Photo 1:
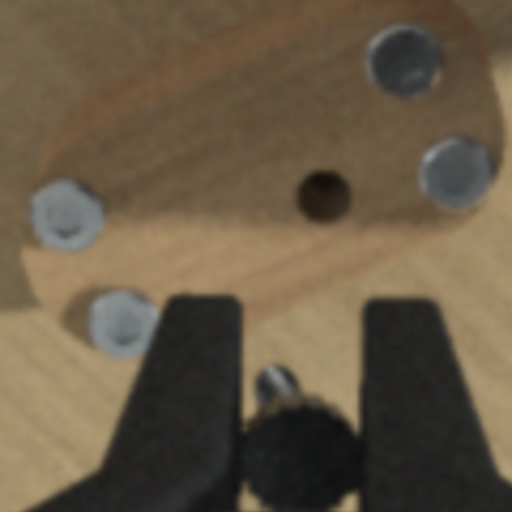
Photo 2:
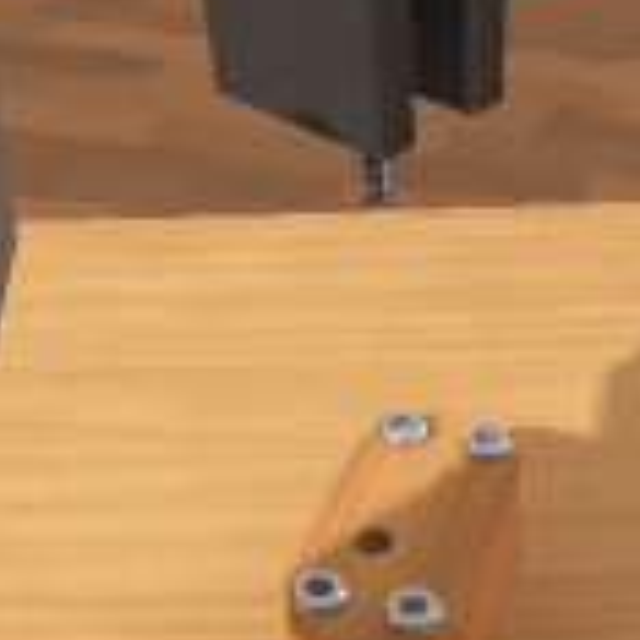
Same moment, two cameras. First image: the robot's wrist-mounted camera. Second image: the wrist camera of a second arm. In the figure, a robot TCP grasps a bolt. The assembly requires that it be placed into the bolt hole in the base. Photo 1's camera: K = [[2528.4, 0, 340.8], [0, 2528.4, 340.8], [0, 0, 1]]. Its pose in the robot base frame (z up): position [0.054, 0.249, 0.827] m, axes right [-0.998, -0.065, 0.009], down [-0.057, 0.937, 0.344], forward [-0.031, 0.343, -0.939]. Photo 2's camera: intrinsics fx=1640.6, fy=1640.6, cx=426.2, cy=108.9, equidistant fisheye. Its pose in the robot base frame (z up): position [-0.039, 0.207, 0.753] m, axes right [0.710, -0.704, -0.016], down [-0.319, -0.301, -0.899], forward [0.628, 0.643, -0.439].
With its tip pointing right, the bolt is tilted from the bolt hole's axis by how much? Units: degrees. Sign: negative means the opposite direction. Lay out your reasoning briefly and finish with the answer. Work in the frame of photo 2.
Tip at [380, 201]
10 mm back along its center line: [375, 115]
If it were straight, that would be at [376, 107]
The difference has a component of 1.5 px left
At about 10.84 px/mm, that's 1.5 / 10.84 = 0.1 mm
Its tail end leans asin(0.1 / 10) = 1° that way, so its tip points right
Answer: +1
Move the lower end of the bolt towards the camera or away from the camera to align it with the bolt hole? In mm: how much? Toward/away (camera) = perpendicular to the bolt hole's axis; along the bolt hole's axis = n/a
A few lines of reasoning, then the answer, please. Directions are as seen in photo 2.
Photo 2: tip at [380, 201], bolt hole at [373, 541]
Photo 1: tip at [275, 386], bolt hole at [324, 197]
Let g be the gap along the axis, d the offset away from photo 2's camera, and s the offset to the right in photo 2
s ≈ 2.0 mm
In photo 2 it looks 32.1 mm out along the axis: 0.75 g + 0.66 d = 32.1
In photo 1 it looks -3.2 mm across the axis (right is positive): -0.72 d - 0.69 s = -3.2
Solving: g = 40.6 mm, d = 2.5 mm
Answer: 2.5 mm towards
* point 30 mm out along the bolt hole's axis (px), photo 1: [325, 326]
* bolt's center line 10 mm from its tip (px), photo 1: [291, 431]
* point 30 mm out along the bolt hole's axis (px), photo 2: [363, 307]
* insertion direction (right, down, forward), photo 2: [0.02, 0.90, 0.44]
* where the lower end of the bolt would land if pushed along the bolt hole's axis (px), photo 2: [391, 525]
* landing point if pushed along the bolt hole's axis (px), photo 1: [283, 201]
